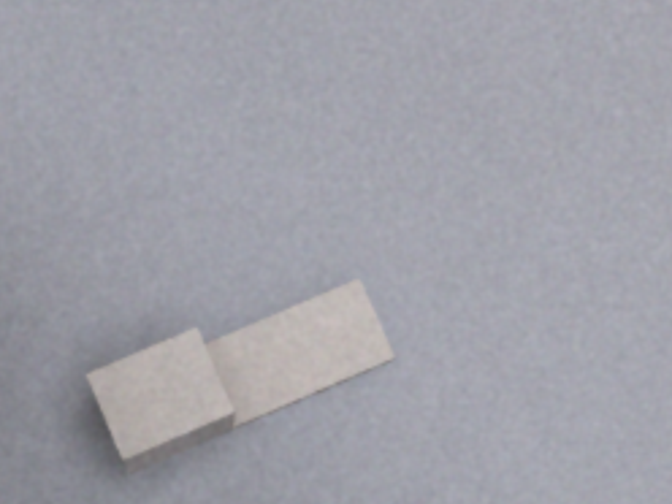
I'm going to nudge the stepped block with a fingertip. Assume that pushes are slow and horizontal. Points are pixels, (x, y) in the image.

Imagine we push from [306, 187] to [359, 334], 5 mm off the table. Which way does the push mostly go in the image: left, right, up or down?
down

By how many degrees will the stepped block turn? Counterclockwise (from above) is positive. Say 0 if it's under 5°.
-19
